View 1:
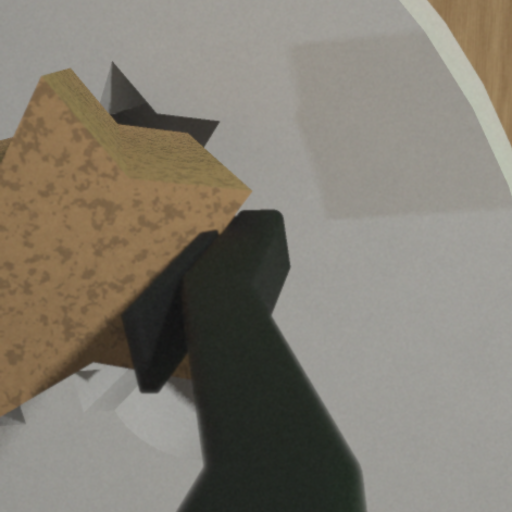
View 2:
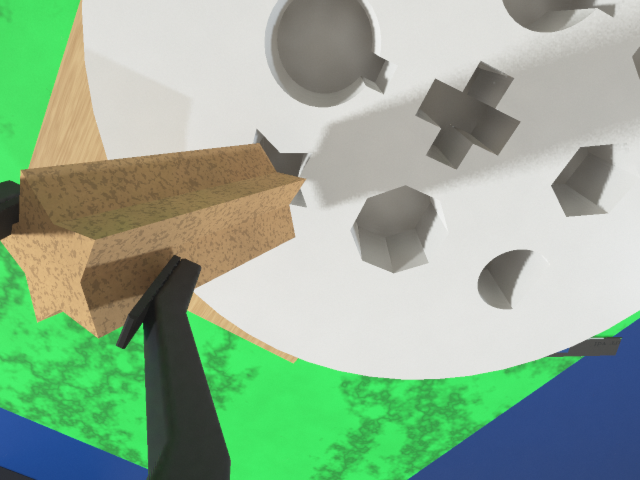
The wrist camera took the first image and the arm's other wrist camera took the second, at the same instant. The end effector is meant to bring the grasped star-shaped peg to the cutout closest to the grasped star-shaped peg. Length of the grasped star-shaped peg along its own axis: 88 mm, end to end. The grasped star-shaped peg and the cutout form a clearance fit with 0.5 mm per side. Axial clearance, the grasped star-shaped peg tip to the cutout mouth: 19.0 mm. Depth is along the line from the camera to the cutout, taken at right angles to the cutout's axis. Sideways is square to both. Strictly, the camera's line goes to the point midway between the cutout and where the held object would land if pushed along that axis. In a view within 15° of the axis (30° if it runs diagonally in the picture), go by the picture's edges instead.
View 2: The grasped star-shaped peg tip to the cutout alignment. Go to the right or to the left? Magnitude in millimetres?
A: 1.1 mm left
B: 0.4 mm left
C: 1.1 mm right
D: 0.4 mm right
A

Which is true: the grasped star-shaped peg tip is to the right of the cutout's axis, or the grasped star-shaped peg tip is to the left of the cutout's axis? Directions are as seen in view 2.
Right

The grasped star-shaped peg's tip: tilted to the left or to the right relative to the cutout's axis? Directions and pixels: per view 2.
Right

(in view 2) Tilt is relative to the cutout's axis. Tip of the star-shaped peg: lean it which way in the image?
Left

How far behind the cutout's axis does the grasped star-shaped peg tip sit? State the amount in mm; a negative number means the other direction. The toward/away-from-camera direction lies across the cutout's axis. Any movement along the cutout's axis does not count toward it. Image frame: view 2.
1.2

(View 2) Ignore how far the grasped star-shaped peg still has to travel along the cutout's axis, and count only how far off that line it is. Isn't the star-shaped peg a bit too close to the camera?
No

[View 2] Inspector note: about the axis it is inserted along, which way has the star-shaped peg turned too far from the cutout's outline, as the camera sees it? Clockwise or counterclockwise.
clockwise

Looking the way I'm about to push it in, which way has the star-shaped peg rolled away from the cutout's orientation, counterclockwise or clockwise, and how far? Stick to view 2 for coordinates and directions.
Clockwise, 4°.

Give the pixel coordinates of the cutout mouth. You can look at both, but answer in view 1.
x=136, y=159

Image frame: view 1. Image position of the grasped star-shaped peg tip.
x=88, y=172

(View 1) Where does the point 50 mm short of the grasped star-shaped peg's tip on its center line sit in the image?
x=83, y=211

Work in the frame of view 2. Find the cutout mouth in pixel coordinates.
x=270, y=177

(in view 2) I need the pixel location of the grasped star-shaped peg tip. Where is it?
x=265, y=195

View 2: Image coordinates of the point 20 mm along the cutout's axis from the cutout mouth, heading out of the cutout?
x=263, y=192

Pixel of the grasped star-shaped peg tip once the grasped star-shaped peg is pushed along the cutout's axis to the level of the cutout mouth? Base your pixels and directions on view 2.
x=271, y=180

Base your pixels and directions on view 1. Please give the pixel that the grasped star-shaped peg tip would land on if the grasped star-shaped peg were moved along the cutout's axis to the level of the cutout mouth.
x=130, y=154
